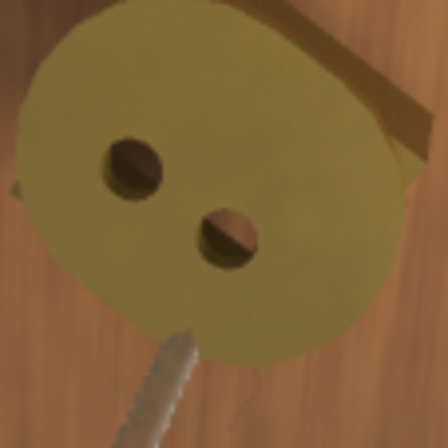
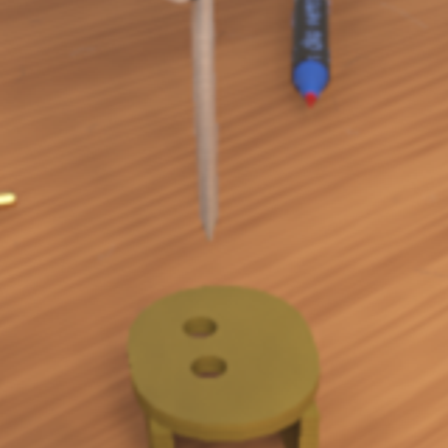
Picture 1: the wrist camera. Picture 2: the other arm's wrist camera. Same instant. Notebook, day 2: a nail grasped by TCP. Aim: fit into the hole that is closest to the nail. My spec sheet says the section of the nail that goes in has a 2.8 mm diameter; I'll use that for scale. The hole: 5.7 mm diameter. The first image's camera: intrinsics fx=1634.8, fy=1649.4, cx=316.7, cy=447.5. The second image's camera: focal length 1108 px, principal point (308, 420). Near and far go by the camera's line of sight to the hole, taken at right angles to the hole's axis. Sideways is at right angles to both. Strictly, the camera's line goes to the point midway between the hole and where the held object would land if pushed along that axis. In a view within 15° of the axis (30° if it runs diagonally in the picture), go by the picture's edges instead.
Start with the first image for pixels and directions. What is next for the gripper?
It's lined up and straight, so slide it straight in.
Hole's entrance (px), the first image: (226, 239)
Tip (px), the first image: (188, 331)
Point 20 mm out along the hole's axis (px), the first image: (189, 320)
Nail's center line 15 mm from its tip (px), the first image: (150, 412)
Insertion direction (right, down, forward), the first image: [0.10, -0.43, 0.90]
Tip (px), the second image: (209, 240)
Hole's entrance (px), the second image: (208, 367)
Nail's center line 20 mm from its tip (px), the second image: (205, 109)
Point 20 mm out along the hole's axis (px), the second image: (205, 259)
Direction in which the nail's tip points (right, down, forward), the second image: [-0.03, 0.75, 0.67]
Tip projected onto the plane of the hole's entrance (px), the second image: (213, 367)
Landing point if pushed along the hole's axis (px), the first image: (232, 235)
